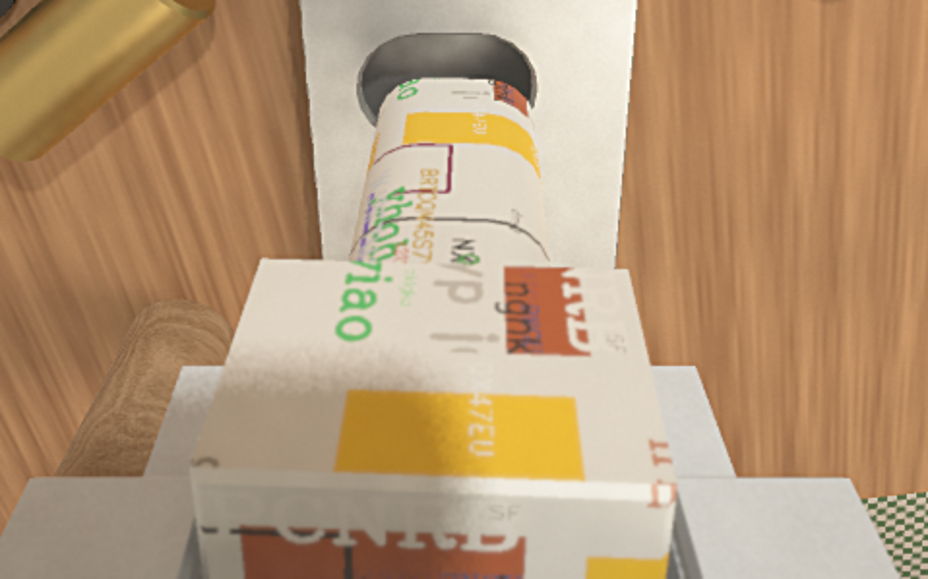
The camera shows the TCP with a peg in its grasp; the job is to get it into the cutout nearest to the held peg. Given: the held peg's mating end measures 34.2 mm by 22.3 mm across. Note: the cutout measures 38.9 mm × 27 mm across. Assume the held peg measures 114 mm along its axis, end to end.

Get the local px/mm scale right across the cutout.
4.4
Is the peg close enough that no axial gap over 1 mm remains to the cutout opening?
No
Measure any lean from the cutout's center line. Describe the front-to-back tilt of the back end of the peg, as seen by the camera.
Leaning toward the camera
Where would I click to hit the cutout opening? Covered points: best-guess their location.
(446, 90)
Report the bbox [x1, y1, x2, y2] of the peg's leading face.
[382, 79, 530, 165]
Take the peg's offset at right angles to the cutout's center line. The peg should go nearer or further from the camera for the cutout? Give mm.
Nearer, 3.3 mm.
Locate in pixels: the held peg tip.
(456, 123)
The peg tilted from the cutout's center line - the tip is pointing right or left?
Right
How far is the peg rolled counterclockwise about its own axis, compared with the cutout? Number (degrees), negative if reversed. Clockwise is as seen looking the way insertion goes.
-1.0
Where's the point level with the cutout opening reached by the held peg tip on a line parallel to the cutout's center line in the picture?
(455, 102)
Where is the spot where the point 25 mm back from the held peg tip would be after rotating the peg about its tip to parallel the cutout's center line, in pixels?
(458, 193)
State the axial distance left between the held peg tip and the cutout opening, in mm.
8.6
